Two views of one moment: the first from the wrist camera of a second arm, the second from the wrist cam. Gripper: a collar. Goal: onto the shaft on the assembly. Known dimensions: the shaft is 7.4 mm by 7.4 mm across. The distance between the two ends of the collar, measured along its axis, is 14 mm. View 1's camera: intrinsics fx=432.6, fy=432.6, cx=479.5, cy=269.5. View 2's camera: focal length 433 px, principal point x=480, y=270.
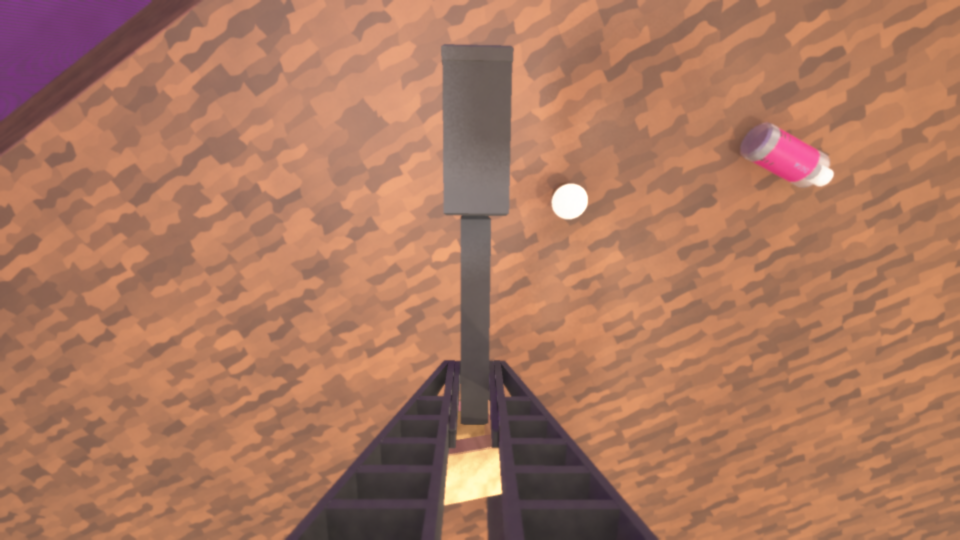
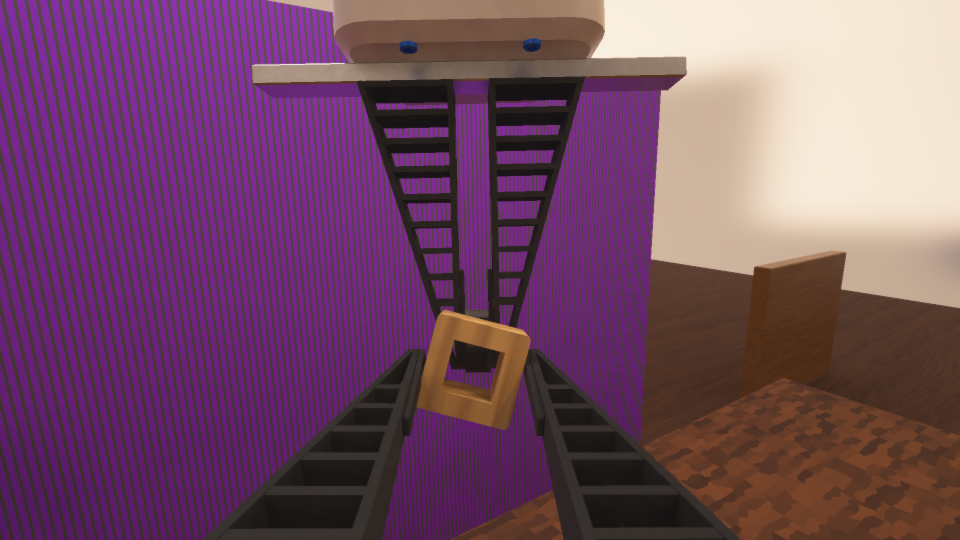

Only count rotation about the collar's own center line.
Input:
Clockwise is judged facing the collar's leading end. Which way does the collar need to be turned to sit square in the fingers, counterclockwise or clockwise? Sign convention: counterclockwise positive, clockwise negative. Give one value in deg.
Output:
-14.3

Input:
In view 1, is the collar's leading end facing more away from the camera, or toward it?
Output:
Toward

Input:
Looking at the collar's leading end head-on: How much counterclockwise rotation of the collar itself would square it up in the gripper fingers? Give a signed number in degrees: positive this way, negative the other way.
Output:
-14.3

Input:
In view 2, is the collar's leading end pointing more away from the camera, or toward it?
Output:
Away

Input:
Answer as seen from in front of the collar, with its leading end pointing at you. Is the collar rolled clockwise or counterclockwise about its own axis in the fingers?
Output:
Counterclockwise

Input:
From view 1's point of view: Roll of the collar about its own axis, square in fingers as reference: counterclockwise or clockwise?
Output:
Counterclockwise
